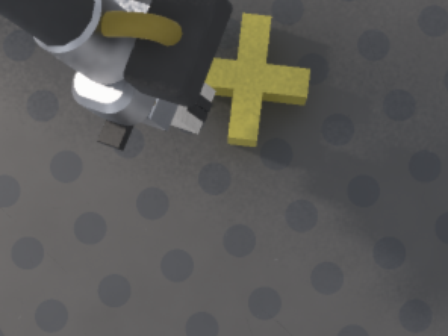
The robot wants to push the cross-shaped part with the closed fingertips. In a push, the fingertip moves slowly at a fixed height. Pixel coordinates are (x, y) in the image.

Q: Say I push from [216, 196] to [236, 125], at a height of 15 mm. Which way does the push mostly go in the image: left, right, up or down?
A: up

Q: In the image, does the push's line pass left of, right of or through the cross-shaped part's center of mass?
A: Through it

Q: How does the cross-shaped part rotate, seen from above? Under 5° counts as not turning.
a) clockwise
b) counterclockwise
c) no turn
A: c
